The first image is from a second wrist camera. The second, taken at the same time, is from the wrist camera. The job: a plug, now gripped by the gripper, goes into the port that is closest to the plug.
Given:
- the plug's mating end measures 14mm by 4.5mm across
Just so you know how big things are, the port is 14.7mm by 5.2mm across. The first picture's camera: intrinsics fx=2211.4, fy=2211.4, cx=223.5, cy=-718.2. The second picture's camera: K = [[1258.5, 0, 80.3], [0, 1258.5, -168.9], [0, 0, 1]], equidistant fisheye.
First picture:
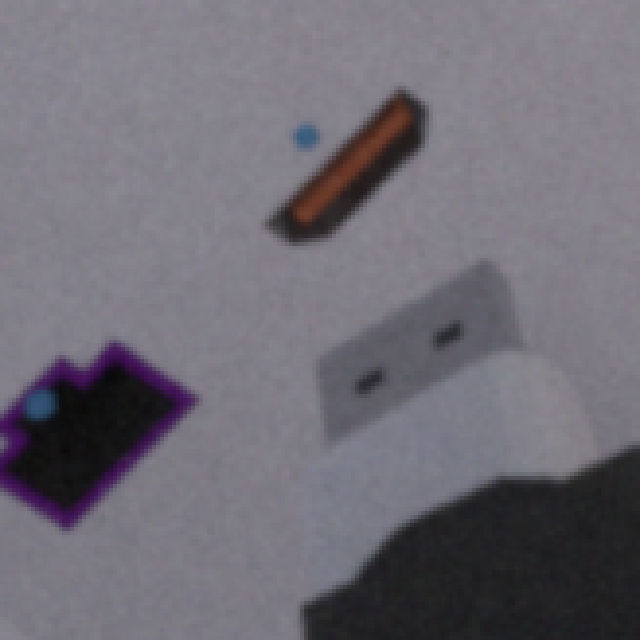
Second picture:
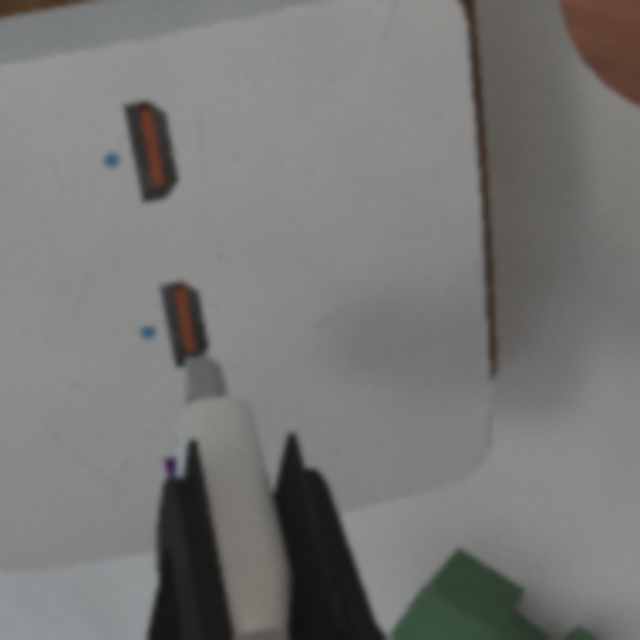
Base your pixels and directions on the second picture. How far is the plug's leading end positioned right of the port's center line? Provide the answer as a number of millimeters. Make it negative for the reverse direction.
0

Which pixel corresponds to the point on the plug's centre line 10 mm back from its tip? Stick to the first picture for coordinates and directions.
(442, 454)

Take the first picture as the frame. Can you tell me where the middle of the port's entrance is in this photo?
(354, 173)

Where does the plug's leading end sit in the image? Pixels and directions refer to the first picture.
(418, 324)

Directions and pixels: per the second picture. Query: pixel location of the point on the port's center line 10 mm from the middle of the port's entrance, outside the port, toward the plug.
(195, 366)

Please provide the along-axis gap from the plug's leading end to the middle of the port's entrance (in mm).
16

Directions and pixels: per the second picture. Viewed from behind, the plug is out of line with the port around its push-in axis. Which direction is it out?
Clockwise

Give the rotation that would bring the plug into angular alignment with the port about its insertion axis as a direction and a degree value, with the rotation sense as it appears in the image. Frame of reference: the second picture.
anticlockwise 7 deg

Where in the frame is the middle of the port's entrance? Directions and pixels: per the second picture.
(186, 324)

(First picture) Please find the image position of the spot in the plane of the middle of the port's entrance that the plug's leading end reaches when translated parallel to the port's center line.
(357, 174)

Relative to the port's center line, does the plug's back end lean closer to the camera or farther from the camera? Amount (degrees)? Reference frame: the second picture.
10° farther

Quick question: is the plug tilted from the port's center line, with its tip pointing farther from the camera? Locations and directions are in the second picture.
No

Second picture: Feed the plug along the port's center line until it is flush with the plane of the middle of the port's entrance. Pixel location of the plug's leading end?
(187, 323)

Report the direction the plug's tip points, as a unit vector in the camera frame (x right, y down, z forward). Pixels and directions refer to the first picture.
[-0.07, -0.38, 0.92]

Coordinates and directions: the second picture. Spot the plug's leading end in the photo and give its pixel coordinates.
(202, 390)

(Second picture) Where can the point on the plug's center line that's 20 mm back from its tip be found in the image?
(226, 512)

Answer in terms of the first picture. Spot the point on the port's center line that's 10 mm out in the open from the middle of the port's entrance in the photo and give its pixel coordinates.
(392, 266)
